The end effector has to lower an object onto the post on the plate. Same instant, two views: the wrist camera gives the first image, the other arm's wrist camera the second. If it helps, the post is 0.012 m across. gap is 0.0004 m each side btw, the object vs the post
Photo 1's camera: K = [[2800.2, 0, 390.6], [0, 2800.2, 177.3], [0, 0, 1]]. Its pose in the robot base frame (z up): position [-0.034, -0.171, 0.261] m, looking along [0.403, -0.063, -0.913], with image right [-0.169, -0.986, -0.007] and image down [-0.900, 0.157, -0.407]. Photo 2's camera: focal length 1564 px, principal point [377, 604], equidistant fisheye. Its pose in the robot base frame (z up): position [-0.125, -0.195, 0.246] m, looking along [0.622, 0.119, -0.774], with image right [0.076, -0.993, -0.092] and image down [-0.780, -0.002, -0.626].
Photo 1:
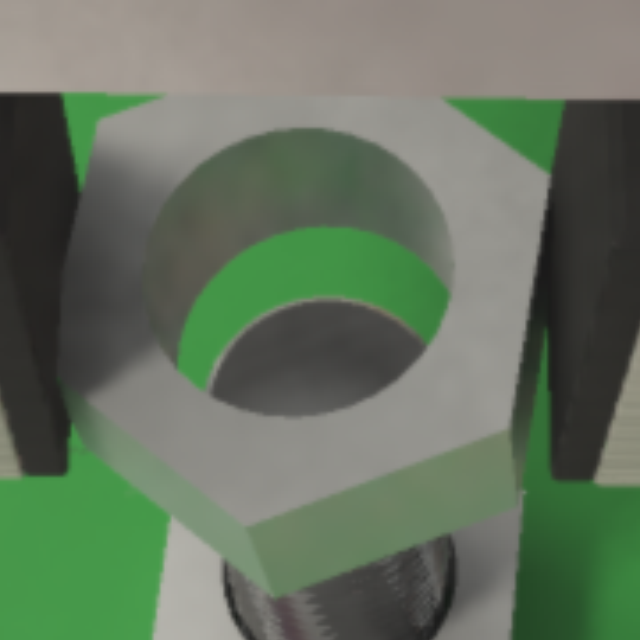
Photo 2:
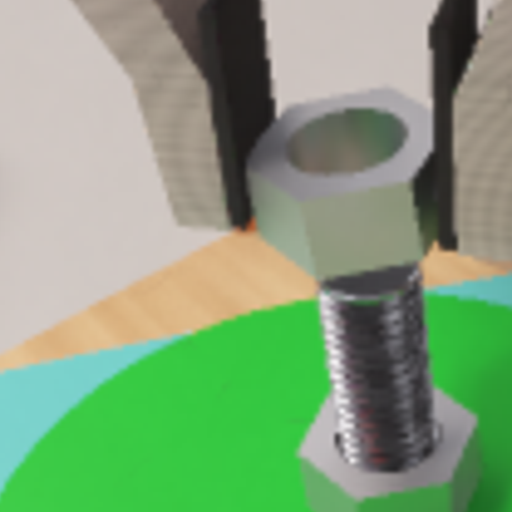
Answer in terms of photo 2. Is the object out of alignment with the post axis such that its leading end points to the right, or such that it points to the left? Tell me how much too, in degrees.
right, 3°

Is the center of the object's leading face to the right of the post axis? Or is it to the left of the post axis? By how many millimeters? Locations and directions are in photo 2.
right, 0.1 mm

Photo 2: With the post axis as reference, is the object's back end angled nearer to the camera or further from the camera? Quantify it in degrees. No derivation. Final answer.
further, 2°

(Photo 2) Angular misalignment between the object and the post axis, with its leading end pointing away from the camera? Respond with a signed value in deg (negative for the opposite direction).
-2

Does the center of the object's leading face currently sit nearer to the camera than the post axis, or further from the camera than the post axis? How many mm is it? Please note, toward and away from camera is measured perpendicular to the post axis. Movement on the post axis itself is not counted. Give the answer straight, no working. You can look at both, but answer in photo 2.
further, 0.3 mm
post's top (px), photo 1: [326, 410]
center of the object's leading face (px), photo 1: [322, 359]
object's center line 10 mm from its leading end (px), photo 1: [298, 271]
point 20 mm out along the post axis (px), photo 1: [312, 242]
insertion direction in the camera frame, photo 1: [0.01, 0.41, 0.91]
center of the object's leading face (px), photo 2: [362, 220]
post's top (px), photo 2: [367, 265]
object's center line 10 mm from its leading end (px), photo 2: [346, 142]
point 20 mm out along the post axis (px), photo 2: [347, 112]
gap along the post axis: 6.0 mm
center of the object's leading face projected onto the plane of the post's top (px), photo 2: [367, 263]
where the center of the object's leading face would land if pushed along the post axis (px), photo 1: [325, 404]

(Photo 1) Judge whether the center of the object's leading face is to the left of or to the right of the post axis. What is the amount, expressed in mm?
0.0 mm
